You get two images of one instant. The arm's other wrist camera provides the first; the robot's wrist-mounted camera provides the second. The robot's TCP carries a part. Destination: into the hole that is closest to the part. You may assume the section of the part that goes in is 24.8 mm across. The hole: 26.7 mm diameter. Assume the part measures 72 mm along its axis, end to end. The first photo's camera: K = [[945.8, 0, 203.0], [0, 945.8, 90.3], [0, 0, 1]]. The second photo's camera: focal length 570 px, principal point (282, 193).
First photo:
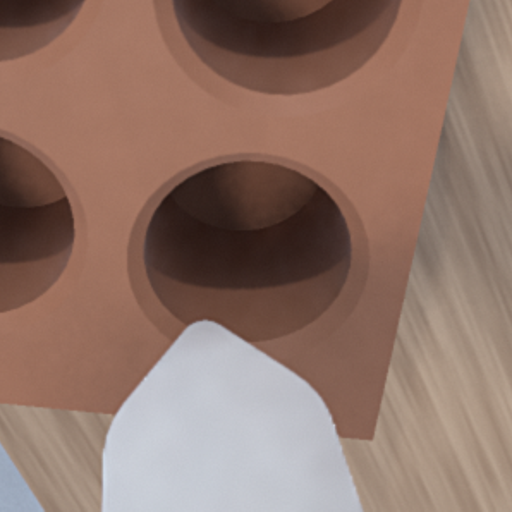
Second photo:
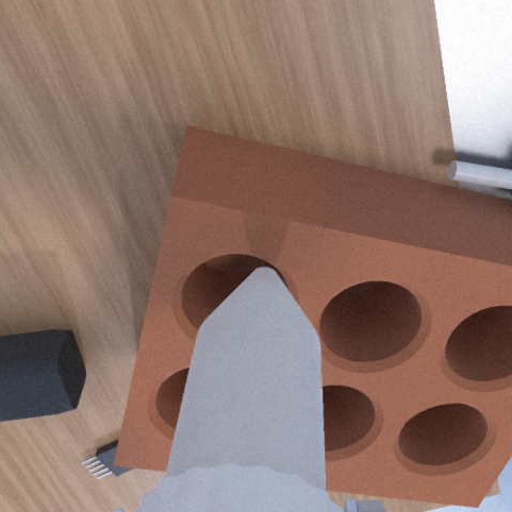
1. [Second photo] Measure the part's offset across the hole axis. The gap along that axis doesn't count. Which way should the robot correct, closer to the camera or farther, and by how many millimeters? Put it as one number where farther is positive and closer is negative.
+9.2 mm
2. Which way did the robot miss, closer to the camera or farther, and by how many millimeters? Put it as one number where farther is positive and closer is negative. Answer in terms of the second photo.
-9.2 mm
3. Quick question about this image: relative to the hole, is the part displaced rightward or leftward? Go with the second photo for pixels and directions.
It's displaced rightward.
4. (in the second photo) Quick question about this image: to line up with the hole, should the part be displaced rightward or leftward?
It should be displaced leftward.
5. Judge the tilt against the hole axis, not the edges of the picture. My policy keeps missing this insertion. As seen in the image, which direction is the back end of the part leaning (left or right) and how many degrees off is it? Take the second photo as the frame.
Left, 6 degrees
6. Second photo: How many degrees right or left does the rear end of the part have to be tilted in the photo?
6° right.
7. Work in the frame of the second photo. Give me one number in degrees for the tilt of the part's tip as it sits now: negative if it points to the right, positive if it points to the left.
-6°
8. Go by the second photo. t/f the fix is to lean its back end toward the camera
true
